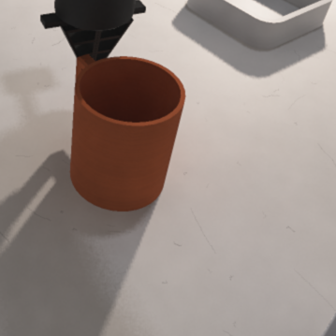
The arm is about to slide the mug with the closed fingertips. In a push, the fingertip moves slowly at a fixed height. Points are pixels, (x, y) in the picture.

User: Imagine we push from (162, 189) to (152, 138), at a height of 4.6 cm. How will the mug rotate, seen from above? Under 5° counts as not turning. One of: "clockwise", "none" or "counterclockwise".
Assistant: counterclockwise
